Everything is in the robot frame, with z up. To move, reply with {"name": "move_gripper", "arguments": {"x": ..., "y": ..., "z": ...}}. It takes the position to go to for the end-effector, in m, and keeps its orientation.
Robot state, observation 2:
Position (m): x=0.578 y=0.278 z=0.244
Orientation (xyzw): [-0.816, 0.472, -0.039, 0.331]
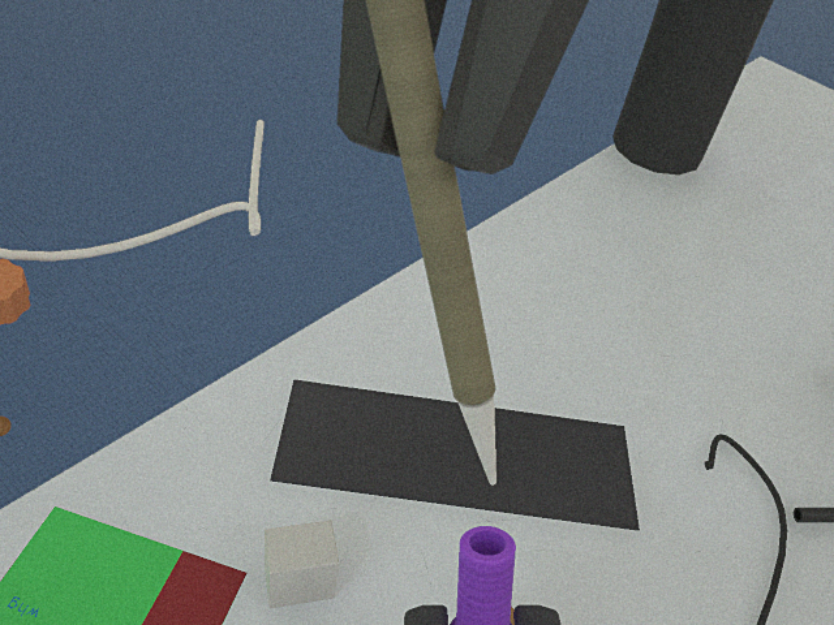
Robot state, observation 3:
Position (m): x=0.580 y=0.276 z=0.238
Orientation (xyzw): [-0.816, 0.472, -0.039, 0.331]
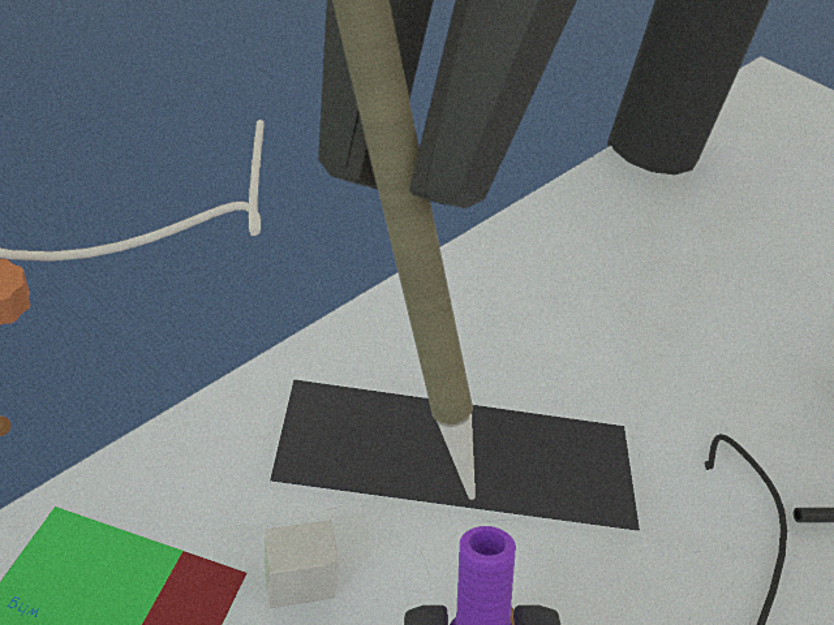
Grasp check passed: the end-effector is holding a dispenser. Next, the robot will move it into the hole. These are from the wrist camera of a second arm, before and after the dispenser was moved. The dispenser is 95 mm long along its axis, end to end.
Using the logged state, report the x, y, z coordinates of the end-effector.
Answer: x=0.580 y=0.276 z=0.238
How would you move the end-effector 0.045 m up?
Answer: {"name": "move_gripper", "arguments": {"x": 0.580, "y": 0.276, "z": 0.283}}
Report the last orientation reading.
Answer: [-0.816, 0.472, -0.039, 0.331]
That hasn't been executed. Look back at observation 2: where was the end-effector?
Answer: x=0.578 y=0.278 z=0.244
